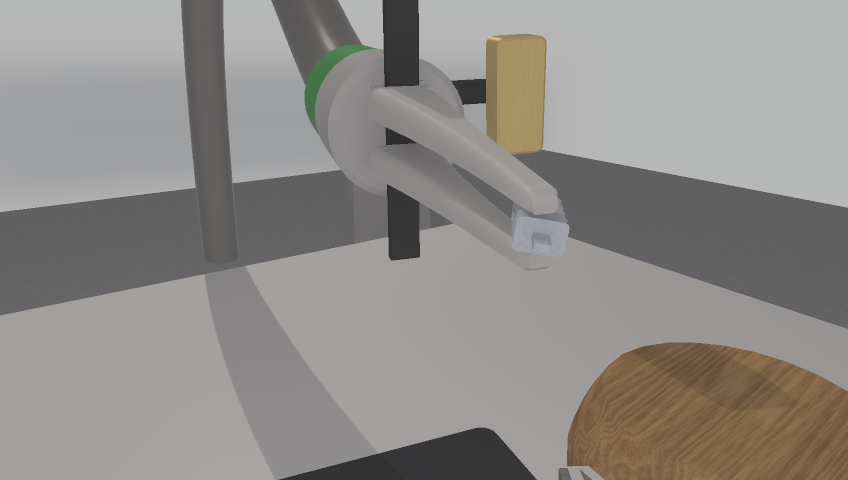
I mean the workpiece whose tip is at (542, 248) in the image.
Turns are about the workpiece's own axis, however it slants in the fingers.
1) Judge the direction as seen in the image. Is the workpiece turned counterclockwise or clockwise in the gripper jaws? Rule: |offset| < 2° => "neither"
Clockwise
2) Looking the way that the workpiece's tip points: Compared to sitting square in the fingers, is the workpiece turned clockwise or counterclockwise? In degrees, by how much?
7° counterclockwise
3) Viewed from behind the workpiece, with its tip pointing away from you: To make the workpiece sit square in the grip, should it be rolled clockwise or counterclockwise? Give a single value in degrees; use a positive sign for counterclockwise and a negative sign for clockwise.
-7
